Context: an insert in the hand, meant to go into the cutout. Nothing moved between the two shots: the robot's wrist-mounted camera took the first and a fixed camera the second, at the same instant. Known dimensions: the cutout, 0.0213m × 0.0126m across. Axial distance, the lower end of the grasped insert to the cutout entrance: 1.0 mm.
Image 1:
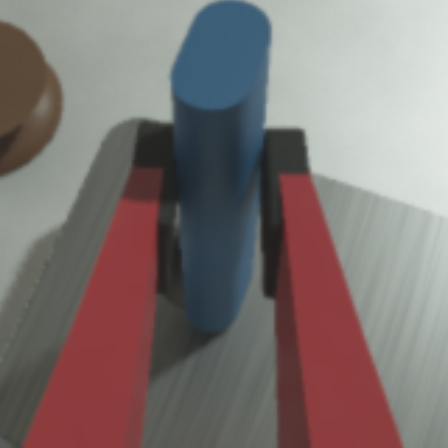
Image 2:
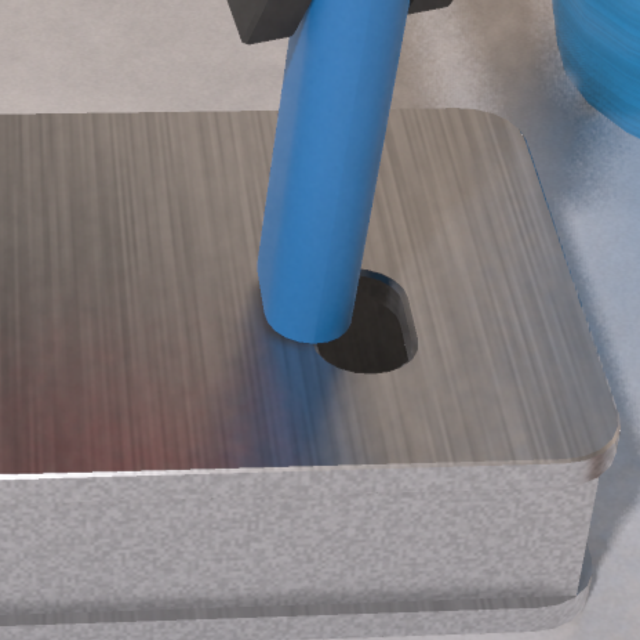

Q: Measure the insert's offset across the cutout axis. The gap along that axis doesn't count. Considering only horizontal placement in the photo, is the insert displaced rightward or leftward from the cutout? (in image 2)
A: It's displaced leftward.

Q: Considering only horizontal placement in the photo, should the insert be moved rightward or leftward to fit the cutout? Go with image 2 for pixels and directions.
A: It should be moved rightward.

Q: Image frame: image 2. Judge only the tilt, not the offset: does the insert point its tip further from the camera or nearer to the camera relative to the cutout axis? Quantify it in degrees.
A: Further, 4 deg

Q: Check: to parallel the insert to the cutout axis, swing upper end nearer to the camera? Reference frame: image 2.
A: No

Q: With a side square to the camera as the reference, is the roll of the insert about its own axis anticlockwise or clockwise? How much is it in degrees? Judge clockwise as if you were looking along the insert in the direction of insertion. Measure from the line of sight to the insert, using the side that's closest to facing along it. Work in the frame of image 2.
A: Anticlockwise, 13 deg

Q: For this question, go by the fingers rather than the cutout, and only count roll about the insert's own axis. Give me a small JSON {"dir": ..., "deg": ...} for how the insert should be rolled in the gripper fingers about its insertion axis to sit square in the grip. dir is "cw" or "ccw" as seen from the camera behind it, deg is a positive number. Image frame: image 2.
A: {"dir": "ccw", "deg": 17}

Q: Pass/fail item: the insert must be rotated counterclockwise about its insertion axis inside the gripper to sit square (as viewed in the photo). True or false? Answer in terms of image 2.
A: True

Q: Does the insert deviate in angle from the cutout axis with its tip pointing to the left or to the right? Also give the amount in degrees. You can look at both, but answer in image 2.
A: Left, 4 deg

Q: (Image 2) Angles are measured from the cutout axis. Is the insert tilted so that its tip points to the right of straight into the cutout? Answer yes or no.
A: no

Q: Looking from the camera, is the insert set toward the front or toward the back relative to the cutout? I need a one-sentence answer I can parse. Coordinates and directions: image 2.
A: It is set toward the back.

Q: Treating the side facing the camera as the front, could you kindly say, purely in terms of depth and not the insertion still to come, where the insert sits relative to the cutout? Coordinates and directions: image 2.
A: Behind it

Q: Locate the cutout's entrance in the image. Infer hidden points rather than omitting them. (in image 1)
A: (196, 259)

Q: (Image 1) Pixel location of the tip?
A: (219, 289)

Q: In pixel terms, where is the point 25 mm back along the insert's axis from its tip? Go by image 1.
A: (220, 234)

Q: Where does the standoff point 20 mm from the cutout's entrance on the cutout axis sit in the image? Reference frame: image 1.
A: (197, 223)

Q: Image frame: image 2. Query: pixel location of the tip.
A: (303, 291)

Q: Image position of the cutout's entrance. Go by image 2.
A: (360, 319)

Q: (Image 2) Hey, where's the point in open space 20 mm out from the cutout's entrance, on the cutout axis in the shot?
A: (372, 193)

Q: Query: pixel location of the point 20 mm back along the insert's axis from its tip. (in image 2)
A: (322, 172)

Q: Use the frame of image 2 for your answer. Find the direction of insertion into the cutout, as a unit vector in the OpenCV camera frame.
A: [-0.04, 0.77, 0.64]

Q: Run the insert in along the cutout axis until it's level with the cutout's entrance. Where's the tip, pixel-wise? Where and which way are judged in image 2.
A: (303, 297)

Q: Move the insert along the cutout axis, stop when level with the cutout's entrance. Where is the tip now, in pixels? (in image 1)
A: (219, 290)

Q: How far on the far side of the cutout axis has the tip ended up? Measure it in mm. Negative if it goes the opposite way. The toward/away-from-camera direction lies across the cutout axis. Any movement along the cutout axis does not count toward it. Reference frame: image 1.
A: -6.9

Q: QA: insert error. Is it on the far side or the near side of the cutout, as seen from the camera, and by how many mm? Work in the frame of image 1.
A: Near side, 6.9 mm
